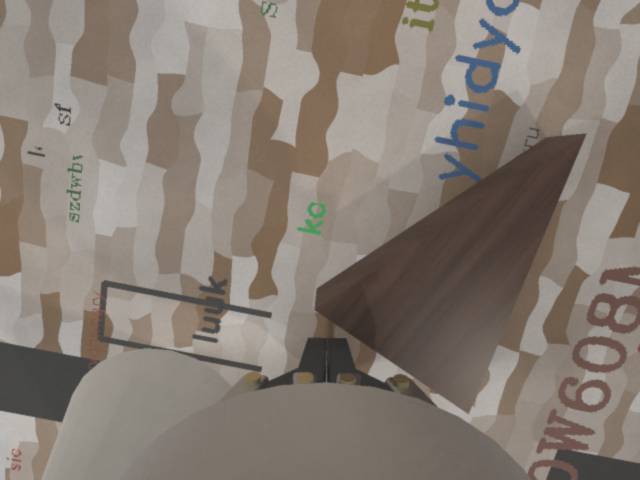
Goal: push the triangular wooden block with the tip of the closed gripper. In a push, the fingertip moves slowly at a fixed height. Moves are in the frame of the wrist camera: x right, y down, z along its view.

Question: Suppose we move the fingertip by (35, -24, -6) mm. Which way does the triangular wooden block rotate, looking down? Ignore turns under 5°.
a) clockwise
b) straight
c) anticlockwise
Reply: b
